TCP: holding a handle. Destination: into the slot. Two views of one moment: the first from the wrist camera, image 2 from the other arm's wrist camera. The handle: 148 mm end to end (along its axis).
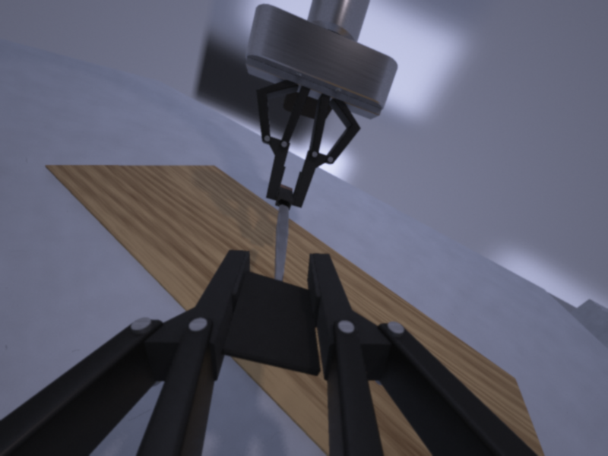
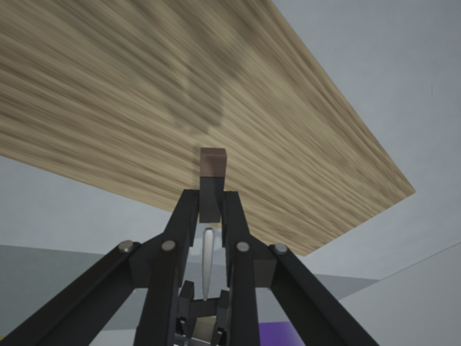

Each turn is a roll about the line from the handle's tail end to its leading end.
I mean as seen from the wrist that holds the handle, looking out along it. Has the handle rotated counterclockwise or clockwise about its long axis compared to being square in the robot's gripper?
Clockwise
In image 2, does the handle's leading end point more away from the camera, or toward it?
Toward
